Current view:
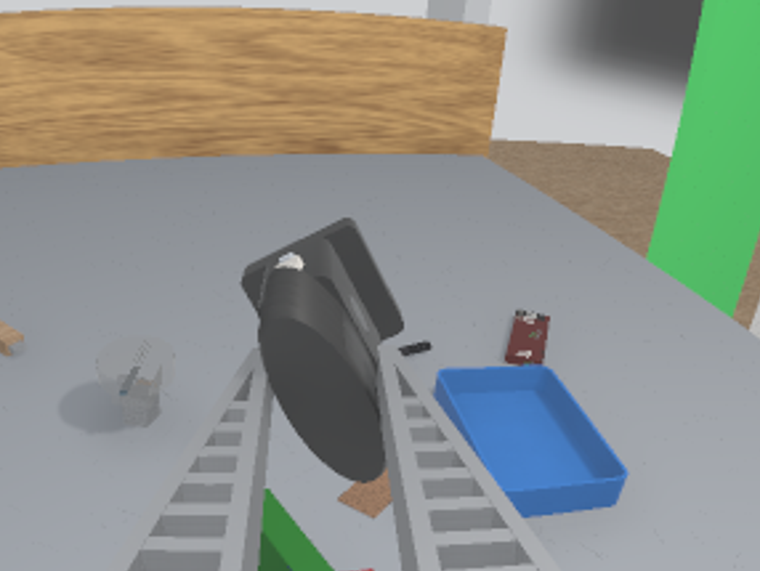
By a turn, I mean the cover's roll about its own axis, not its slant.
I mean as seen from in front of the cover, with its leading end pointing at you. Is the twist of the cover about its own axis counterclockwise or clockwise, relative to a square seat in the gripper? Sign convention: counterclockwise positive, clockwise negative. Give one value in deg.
-26
